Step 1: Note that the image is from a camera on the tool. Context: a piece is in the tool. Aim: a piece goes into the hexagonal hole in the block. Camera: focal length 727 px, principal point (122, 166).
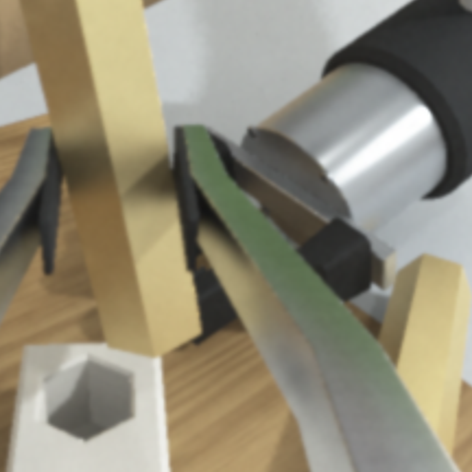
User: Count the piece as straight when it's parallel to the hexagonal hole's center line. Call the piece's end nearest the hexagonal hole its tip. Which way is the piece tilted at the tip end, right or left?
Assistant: Right
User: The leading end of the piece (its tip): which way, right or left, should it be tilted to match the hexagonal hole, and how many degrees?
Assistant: Left, 10°
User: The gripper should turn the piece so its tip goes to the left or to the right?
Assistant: So the tip goes to the left.
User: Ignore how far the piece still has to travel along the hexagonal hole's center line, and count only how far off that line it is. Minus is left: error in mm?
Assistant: 16.8 mm
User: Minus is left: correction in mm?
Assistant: -16.8 mm
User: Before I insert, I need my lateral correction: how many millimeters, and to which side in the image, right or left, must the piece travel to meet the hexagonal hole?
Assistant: 16.8 mm, left
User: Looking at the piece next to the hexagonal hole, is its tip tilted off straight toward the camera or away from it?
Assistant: Its tip is tilted off toward the camera.
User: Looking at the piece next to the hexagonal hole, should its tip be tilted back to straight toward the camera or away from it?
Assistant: Its tip should be tilted back away from the camera.
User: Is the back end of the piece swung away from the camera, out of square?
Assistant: Yes
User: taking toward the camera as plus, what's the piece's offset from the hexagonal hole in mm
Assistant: -3.6 mm
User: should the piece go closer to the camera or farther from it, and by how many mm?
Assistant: closer to the camera, 3.6 mm
